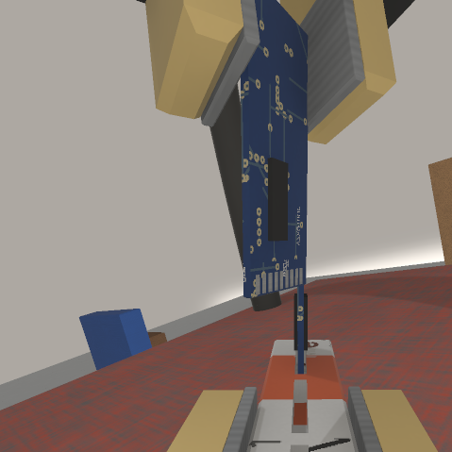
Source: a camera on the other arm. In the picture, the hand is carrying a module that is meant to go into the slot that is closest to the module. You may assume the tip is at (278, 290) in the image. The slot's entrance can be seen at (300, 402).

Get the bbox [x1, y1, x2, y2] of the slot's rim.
[291, 379, 308, 433]
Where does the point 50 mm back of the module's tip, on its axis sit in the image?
(278, 18)
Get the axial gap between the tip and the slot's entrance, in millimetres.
24 mm
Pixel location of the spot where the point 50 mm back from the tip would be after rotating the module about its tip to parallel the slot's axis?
(275, 15)
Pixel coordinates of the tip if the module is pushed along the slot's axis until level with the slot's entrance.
(280, 402)
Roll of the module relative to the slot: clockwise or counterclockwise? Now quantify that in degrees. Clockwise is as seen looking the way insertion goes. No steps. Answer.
clockwise, 29°
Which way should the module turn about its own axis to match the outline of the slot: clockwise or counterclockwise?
counterclockwise
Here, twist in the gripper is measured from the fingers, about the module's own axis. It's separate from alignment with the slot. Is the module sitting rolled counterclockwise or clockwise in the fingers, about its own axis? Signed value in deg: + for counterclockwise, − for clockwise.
+29
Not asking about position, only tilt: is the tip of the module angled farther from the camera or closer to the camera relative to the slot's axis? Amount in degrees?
closer, 1°
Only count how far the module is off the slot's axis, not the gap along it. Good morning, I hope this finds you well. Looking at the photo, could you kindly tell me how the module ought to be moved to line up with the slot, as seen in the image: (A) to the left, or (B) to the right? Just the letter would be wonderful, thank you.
B
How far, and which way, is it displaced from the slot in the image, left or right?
4 mm left
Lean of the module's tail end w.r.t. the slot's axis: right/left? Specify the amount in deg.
right, 1°
